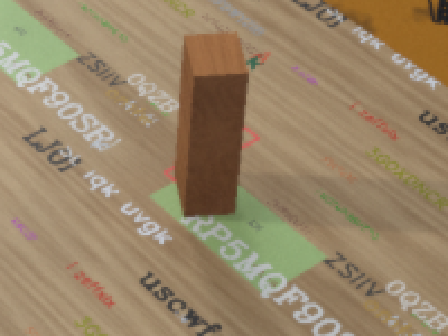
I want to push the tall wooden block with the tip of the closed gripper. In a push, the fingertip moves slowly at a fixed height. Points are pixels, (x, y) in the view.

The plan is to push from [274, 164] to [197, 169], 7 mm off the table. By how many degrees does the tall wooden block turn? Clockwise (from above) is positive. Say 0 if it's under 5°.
-48
